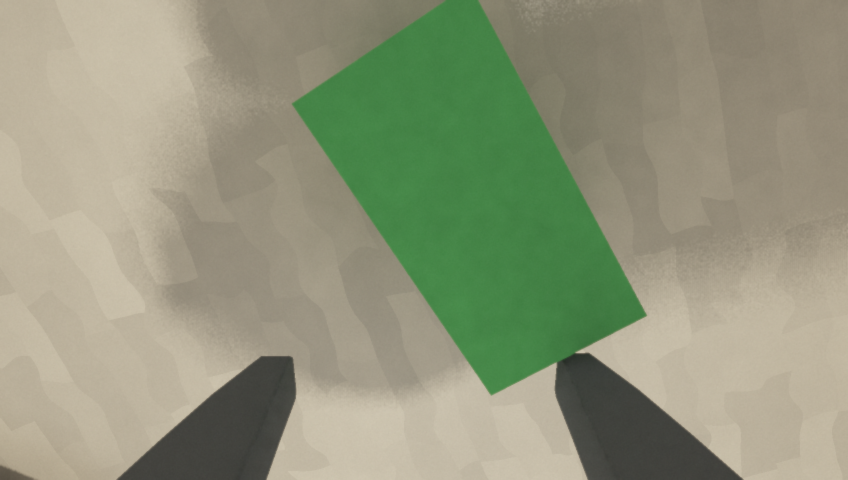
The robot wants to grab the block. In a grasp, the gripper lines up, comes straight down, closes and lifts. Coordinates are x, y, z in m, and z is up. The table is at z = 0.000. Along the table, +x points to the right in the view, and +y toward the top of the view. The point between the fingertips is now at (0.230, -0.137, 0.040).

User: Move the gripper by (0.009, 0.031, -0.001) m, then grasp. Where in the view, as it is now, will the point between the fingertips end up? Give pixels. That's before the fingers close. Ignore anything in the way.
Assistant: (477, 221)

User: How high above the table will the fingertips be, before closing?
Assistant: 0.039 m

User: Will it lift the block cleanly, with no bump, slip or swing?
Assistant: Yes

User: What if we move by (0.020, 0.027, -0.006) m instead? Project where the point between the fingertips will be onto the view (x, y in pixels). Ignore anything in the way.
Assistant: (527, 232)

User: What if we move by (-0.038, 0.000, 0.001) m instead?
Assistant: (234, 377)
